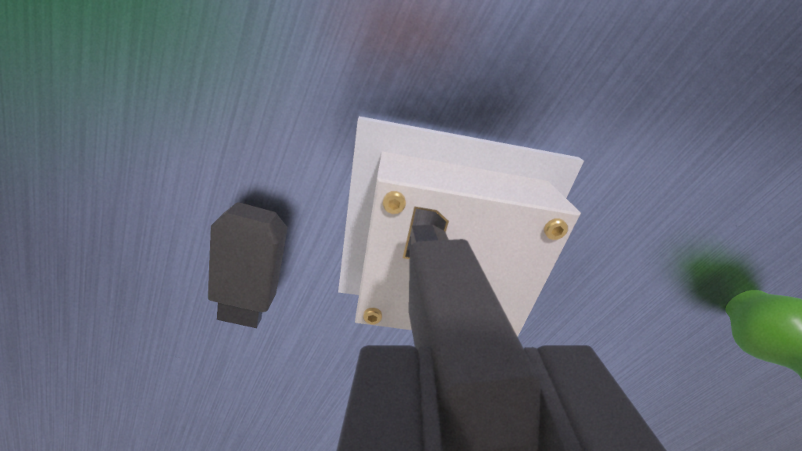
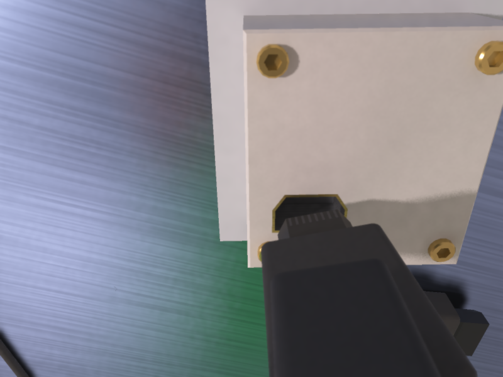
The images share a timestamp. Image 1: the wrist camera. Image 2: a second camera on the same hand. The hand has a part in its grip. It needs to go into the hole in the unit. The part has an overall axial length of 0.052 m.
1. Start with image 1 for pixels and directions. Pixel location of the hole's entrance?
(426, 236)
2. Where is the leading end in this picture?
(427, 249)
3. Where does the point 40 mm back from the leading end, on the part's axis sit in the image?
(472, 391)
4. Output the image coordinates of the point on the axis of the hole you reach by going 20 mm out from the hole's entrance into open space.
(431, 281)
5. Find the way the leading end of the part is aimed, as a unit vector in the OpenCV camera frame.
[-0.11, -0.51, 0.85]
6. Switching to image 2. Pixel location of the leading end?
(314, 231)
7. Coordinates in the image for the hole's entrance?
(309, 213)
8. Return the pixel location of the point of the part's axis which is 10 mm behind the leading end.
(322, 255)
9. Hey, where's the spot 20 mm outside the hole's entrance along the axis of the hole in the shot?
(324, 270)
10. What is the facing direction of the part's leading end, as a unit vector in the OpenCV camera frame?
[-0.01, -0.38, 0.93]
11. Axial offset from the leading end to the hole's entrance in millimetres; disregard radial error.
6.9 mm
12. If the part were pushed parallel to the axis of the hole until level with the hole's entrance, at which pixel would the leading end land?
(309, 214)
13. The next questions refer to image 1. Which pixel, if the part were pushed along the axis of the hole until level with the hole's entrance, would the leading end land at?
(425, 236)
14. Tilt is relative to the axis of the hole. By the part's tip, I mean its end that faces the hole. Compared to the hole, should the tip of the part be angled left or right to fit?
Right.
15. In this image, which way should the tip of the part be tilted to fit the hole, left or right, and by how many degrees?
Right, 6 degrees
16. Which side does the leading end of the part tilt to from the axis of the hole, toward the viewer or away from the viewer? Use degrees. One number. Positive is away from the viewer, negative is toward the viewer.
-2
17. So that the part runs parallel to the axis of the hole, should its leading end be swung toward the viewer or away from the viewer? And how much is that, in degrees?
away, 2°
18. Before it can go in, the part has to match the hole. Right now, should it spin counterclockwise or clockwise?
clockwise
